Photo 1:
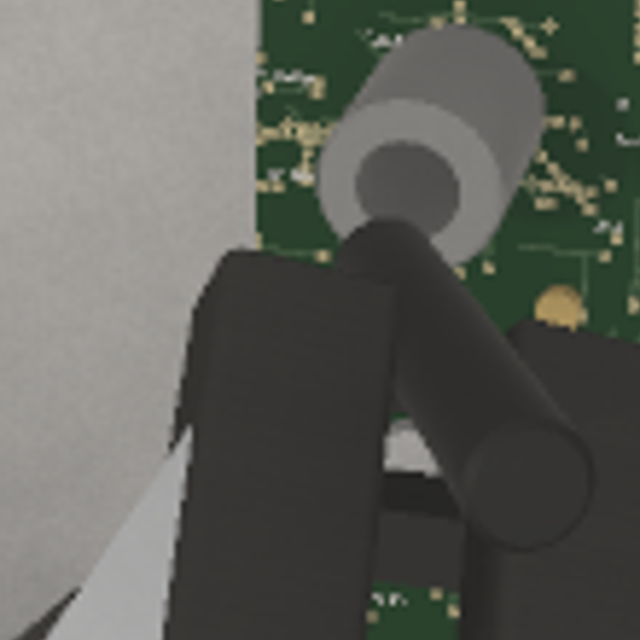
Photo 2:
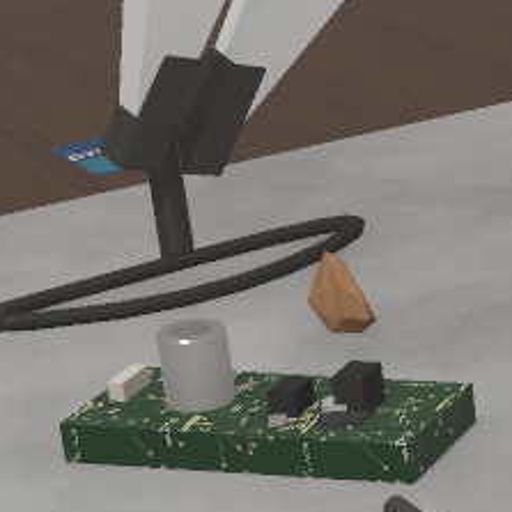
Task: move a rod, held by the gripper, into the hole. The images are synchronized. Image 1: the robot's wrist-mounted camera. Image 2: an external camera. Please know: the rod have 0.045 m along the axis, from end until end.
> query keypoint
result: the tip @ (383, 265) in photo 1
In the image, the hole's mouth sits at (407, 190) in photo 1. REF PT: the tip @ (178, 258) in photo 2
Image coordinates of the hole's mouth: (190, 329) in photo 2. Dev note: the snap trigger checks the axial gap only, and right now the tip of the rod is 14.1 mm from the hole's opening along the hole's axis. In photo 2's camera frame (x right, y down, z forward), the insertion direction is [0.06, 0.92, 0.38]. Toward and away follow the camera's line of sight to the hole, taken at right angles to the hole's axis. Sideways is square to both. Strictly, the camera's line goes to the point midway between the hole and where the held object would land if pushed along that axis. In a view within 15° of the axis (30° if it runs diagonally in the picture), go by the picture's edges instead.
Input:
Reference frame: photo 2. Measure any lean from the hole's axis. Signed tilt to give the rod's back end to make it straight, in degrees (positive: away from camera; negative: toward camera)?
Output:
-28°
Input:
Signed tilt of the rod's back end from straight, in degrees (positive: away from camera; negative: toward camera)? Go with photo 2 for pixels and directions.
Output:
+28°
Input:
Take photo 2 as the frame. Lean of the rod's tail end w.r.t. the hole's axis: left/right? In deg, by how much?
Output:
Left, 1°
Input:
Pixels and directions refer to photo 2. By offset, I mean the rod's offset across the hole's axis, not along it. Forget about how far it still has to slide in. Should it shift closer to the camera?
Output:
Yes
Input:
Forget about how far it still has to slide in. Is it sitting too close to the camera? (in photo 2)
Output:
No
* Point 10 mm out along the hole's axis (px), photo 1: (369, 254)
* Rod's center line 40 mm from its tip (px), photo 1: (510, 457)
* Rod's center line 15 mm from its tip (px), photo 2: (166, 183)
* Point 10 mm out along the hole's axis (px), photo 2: (184, 281)
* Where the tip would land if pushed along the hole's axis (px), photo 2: (188, 325)
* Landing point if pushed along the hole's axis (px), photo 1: (437, 173)
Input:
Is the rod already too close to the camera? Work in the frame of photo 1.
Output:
Yes
